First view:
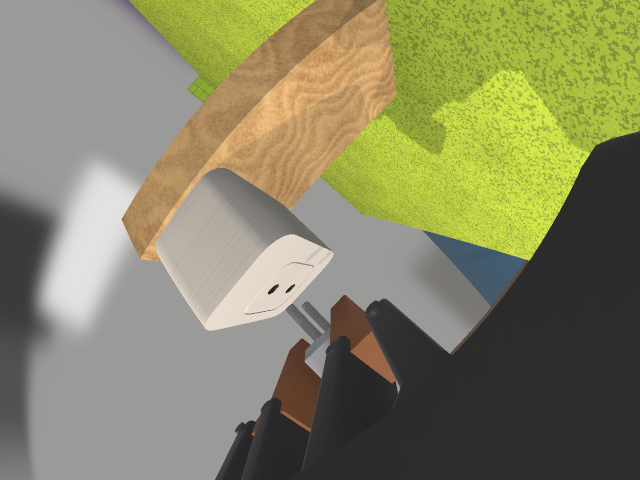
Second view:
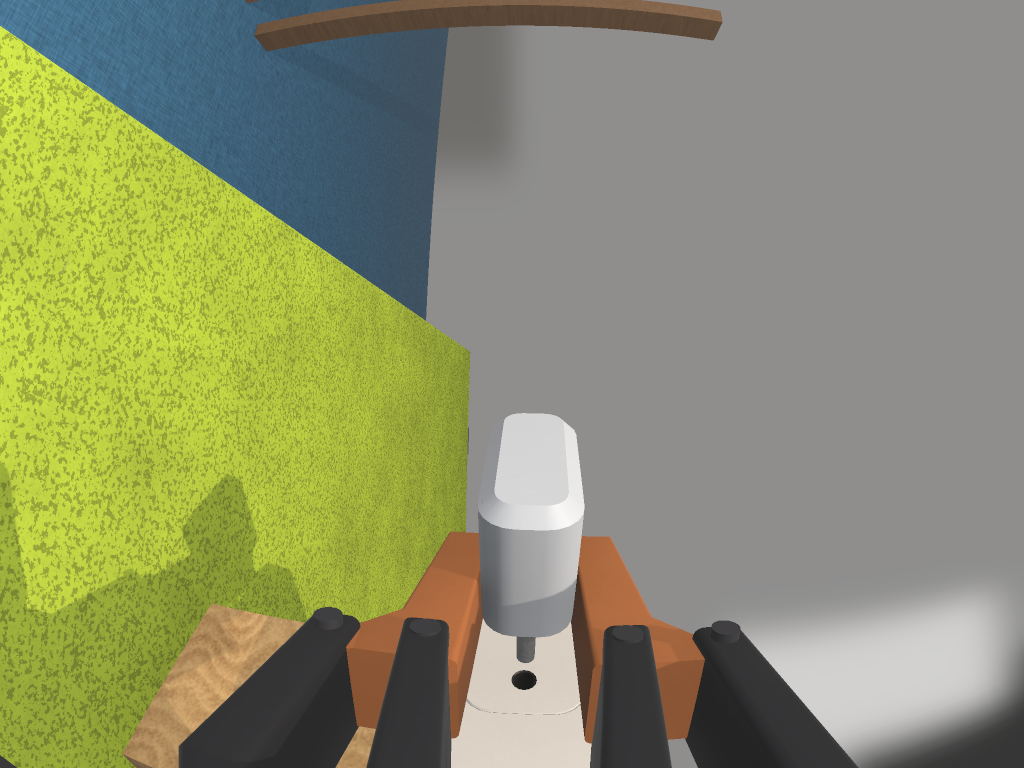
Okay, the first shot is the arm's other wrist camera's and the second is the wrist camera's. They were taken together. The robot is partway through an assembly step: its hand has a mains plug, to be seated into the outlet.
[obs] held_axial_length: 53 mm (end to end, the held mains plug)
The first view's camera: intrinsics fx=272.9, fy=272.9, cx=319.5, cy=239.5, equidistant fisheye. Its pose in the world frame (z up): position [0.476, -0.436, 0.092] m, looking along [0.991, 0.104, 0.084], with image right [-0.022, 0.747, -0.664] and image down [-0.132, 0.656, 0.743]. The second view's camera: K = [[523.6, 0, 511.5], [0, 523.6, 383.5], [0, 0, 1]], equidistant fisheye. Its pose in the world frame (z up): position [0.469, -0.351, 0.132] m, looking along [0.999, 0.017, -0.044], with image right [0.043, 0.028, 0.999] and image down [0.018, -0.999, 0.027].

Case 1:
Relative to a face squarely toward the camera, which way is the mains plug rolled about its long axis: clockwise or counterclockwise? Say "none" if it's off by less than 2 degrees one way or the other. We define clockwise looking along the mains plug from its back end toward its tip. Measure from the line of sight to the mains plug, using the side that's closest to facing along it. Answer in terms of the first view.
counterclockwise

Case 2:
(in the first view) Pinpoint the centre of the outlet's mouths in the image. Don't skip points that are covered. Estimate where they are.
[282, 289]

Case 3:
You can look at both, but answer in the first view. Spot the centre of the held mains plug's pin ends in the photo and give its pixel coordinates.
[297, 305]

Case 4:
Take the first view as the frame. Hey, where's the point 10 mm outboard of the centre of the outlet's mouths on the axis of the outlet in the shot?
[296, 304]

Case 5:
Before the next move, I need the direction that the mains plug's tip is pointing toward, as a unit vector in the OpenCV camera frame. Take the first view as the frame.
[-0.69, -0.65, 0.31]

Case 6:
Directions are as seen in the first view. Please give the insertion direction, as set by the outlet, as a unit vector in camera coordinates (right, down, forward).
[-0.69, -0.65, 0.31]

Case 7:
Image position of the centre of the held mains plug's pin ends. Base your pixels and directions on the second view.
[526, 628]

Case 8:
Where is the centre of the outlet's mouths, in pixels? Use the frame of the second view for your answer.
[525, 651]

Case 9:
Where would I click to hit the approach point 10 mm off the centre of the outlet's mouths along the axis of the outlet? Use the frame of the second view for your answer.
[526, 628]

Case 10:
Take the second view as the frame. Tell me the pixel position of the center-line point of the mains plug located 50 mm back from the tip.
[532, 464]

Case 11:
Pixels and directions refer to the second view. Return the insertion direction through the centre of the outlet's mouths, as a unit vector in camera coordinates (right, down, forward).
[-0.01, 0.92, 0.39]

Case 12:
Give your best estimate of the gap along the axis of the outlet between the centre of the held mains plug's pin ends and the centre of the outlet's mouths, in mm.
10.4 mm

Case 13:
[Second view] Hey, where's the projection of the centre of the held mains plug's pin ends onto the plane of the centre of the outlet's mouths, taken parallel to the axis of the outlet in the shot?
[525, 652]

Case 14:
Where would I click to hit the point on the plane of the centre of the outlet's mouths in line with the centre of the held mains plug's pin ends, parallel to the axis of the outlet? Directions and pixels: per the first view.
[282, 289]

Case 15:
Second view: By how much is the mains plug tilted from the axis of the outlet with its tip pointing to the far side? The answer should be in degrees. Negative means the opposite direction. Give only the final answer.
0
